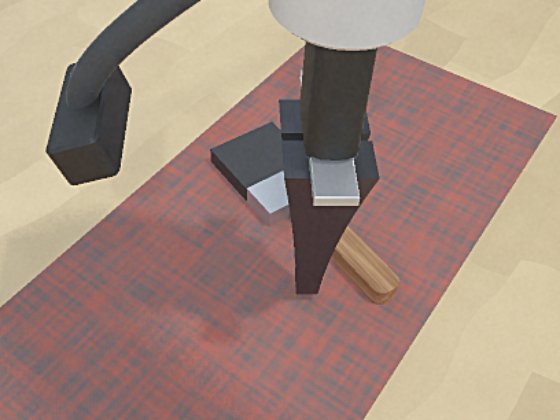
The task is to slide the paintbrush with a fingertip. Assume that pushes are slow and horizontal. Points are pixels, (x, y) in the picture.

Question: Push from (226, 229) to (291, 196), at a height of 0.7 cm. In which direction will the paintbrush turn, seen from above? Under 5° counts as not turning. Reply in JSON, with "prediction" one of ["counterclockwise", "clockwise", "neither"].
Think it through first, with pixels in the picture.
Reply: In the picture, it goes mostly right.
The center of mass is at (294, 195).
The push's line passes through the center of mass.
Pushing right, through the center of mass, slides it with almost no turn.
Answer: {"prediction": "neither"}
